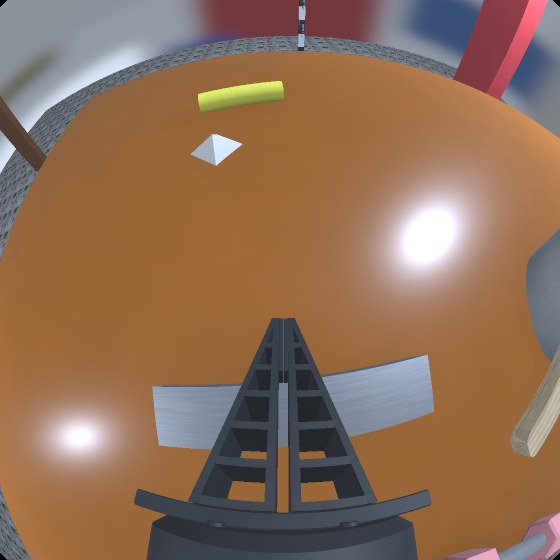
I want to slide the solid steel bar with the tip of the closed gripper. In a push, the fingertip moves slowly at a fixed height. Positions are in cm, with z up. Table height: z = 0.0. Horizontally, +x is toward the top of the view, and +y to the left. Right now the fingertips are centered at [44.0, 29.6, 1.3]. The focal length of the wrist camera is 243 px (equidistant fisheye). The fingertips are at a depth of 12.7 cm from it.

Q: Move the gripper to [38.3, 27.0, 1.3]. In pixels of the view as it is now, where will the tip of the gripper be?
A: [333, 430]

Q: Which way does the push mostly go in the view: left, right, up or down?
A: down

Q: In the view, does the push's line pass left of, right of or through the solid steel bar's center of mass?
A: Right of it

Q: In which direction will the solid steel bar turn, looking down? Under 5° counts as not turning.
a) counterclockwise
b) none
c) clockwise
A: c

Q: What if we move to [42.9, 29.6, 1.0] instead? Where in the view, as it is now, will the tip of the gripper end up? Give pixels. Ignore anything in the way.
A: [283, 346]

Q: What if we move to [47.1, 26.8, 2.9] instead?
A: [337, 258]

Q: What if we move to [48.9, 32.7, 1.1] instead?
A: [231, 246]
